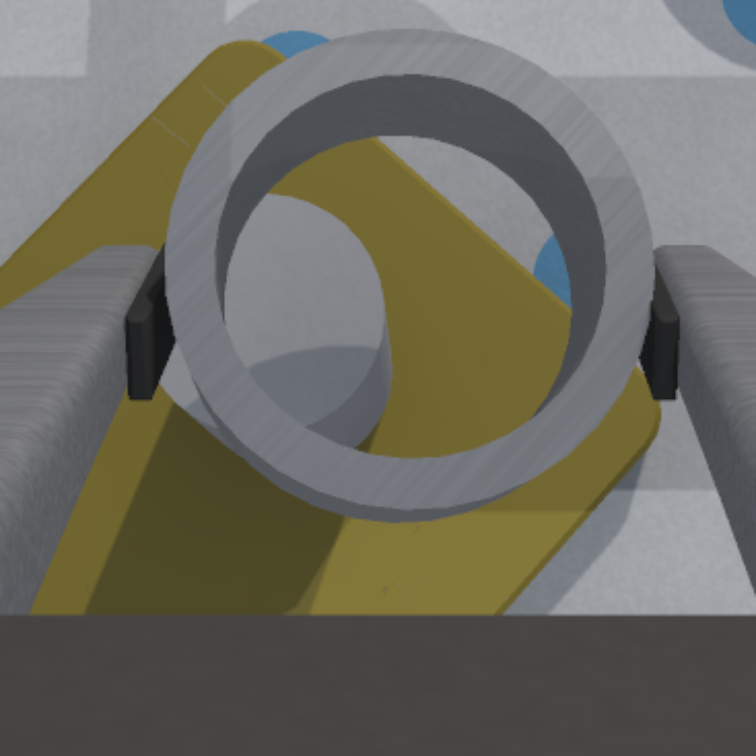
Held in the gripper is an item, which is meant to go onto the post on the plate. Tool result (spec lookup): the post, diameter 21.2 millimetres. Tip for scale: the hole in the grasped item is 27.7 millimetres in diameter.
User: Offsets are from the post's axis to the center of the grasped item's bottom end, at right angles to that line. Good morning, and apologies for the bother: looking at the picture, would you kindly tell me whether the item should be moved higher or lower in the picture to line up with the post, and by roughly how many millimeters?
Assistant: Higher, by 1.3 mm
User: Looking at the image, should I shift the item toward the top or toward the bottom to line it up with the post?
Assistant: Shift it toward the top of the image.
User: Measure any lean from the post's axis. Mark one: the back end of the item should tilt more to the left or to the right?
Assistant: left
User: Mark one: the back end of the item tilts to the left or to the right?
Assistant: right
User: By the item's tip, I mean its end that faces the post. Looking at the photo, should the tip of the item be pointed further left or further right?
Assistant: It should be pointed further right.
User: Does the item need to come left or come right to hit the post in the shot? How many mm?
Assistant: Left, 12.1 mm
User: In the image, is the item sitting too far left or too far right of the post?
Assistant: Right
